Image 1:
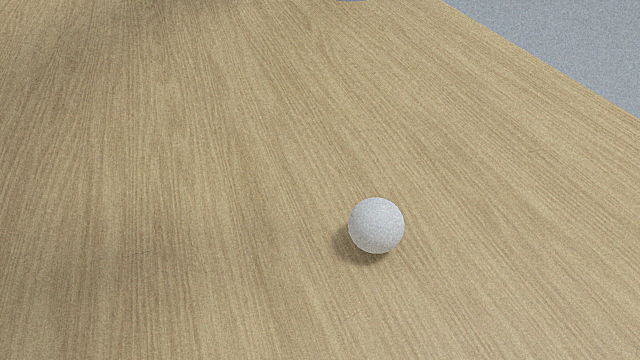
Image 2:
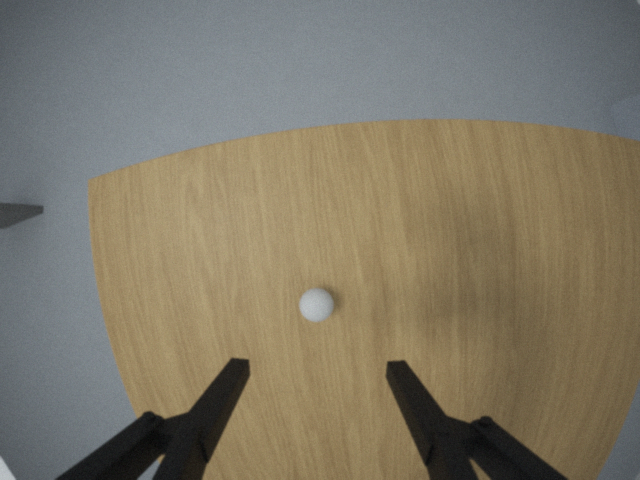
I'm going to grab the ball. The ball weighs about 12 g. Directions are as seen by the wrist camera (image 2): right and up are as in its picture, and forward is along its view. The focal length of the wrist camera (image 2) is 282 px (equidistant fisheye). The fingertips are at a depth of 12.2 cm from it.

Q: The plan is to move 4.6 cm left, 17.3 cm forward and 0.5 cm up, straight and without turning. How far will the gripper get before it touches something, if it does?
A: About 14.2 cm

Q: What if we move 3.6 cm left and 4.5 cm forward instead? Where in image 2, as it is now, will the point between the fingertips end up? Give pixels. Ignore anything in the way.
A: (261, 337)

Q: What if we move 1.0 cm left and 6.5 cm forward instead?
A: (303, 329)

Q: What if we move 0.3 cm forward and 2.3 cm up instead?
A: (317, 325)

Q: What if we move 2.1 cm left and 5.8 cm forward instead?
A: (287, 332)

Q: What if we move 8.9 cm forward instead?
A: (318, 319)

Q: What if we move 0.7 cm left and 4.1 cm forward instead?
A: (307, 341)

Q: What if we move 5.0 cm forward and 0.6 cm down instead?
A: (318, 345)

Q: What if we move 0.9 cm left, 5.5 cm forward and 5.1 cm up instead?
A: (304, 256)
